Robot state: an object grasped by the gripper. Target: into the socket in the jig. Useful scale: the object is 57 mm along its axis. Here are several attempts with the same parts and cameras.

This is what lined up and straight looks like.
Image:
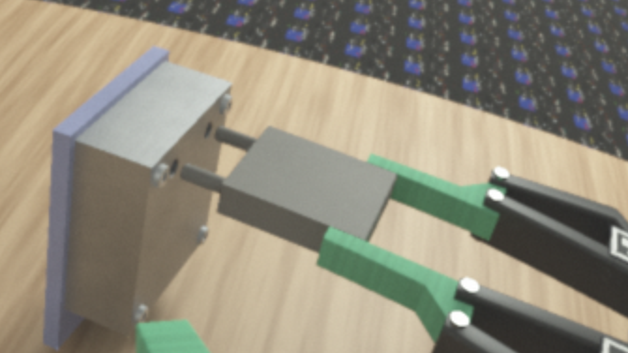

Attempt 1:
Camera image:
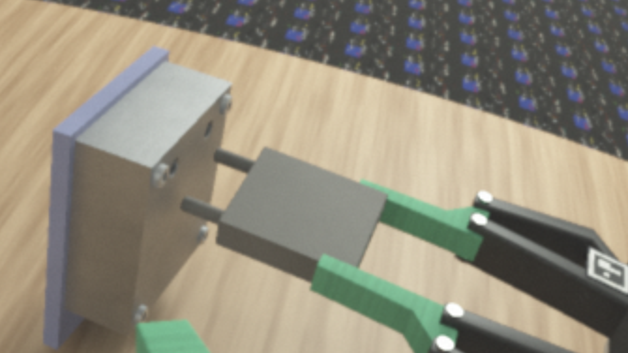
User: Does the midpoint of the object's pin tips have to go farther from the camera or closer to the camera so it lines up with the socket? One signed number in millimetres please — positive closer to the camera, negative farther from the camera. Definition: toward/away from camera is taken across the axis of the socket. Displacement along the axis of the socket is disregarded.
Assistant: 13
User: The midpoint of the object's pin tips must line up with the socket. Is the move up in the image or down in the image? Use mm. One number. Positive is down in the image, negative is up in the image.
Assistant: -8

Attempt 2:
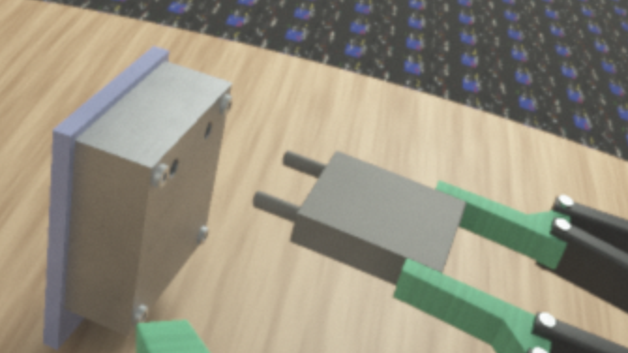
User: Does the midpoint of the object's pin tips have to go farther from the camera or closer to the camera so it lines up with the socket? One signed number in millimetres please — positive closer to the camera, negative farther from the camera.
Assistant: 0
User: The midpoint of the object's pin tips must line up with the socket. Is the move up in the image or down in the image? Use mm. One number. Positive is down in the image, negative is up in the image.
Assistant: 0

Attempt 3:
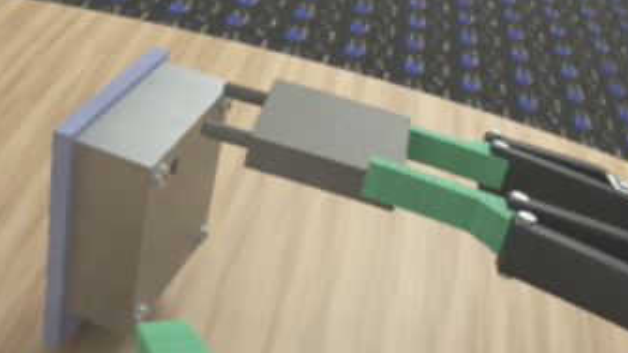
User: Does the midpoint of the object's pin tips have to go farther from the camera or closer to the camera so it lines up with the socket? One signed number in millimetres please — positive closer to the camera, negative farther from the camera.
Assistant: -8
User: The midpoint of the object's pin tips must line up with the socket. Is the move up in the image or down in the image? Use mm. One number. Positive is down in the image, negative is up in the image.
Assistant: 14
